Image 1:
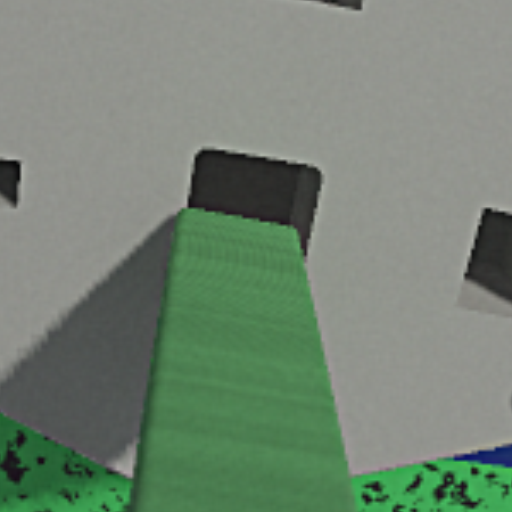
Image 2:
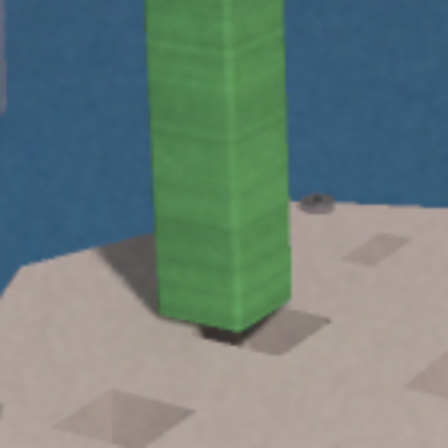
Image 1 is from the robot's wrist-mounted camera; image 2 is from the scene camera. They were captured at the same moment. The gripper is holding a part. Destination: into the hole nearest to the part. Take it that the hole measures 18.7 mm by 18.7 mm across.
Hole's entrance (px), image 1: (249, 217)
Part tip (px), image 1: (227, 273)
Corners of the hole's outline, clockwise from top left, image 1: (196, 146), (324, 168), (299, 286), (177, 267)
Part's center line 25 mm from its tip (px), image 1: (227, 350)
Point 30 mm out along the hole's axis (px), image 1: (255, 292)
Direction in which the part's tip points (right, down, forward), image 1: [-0.01, -0.52, 0.85]
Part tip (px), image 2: (225, 305)
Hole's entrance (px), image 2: (261, 326)
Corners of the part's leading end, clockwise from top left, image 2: (154, 313), (211, 279), (295, 296), (240, 332)
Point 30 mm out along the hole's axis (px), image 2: (261, 164)
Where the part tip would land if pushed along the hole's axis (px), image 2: (225, 313)
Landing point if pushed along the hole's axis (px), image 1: (227, 269)
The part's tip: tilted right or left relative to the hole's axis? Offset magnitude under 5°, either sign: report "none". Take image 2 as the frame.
none
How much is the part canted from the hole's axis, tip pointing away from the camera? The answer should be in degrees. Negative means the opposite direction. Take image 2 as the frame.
-1
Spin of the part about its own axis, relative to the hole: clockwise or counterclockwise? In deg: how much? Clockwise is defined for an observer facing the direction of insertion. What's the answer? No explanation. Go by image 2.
2° clockwise
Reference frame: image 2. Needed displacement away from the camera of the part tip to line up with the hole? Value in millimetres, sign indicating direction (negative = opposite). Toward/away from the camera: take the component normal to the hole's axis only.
-6.0
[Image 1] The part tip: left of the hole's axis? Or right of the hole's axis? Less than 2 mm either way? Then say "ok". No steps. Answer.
Left
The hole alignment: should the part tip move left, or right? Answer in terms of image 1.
Right
